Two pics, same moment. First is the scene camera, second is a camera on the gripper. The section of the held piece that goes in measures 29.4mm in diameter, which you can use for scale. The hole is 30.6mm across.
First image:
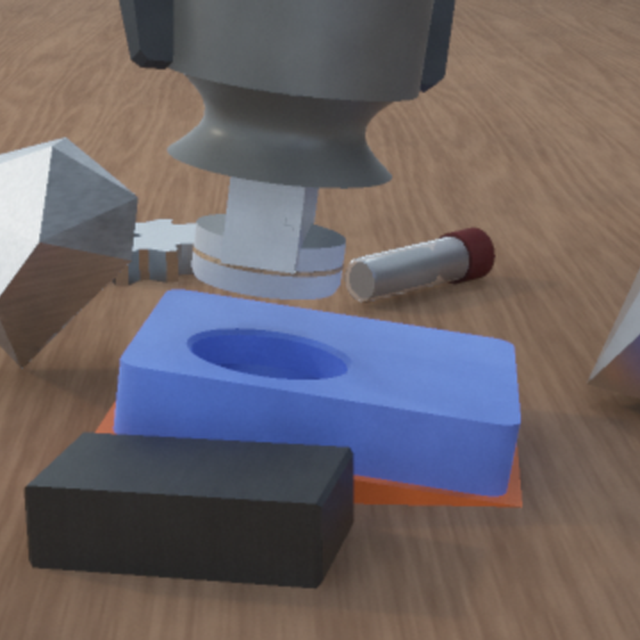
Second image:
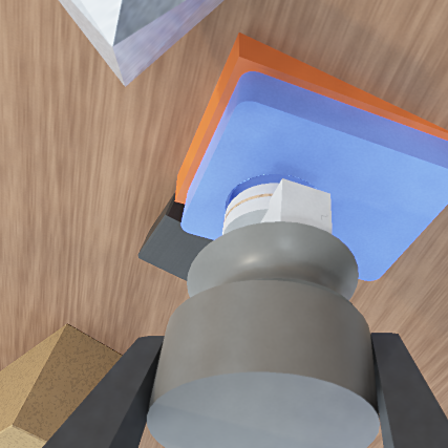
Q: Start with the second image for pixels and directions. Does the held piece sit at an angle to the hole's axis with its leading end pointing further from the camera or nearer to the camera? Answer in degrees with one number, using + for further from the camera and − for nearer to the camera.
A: 1.1
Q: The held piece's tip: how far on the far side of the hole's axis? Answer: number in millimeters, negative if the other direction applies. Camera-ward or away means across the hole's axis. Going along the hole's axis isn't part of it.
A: -10.2
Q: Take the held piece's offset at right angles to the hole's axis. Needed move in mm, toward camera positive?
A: -10.2 mm
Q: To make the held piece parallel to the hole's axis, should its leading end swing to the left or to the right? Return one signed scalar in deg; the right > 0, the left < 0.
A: -0.1
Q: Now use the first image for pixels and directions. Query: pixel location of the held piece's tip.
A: [265, 281]
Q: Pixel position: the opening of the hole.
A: [269, 353]
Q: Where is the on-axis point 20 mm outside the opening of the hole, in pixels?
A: [283, 252]
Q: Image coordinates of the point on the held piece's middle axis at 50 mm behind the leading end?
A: [298, 18]
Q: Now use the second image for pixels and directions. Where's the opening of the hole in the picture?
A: [276, 210]
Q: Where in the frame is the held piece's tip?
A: [275, 217]
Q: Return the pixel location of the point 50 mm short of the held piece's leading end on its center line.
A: [266, 385]
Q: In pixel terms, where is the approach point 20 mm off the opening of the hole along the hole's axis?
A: [273, 261]
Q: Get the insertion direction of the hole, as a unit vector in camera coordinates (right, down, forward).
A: [0.00, -0.66, 0.75]
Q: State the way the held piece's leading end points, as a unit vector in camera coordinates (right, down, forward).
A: [0.00, -0.64, 0.77]
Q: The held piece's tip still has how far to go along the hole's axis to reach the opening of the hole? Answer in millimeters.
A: 11.6 mm
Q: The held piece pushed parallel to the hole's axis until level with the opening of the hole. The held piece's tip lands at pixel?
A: [277, 188]
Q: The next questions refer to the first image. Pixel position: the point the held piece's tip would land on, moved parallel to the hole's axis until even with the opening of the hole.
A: [257, 337]
